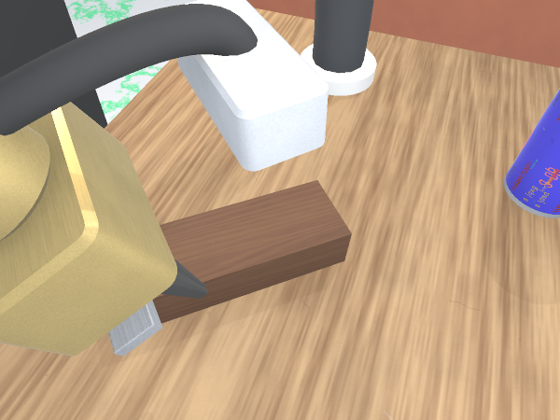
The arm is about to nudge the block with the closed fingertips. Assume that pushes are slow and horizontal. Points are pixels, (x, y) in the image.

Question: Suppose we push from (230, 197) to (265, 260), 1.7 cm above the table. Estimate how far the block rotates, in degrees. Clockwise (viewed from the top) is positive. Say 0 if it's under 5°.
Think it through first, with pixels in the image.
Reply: In the image, it goes mostly down.
The center of mass is at (234, 250).
The push's line passes right of the center of mass.
Pushing down, right of the center of mass, turns it clockwise.
Answer: 21
